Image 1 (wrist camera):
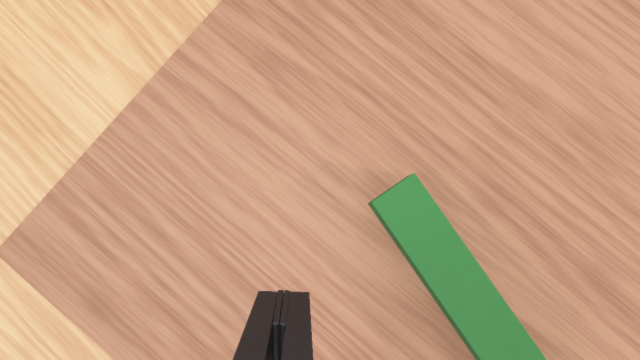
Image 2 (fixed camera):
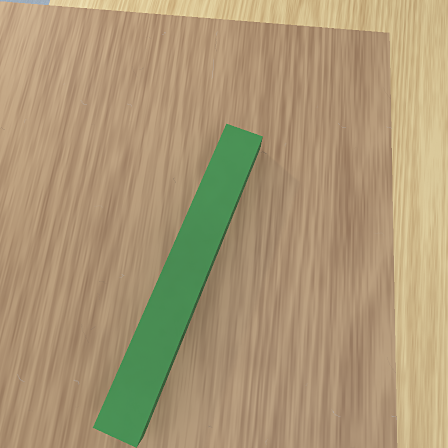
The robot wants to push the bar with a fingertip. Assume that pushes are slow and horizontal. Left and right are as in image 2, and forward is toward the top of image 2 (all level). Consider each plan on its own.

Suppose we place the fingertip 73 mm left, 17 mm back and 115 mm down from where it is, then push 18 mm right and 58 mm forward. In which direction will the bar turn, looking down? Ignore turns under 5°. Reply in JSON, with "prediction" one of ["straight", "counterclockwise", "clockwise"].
{"prediction": "straight"}

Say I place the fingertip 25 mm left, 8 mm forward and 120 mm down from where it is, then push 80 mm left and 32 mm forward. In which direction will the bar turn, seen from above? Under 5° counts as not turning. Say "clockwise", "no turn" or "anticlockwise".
clockwise

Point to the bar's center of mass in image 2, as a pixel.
(187, 269)

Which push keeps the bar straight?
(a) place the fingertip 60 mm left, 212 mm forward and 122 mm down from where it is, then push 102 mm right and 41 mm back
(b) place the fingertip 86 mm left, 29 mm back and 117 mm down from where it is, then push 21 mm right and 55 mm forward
(b)

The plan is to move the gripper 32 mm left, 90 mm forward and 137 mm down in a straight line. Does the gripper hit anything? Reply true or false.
true
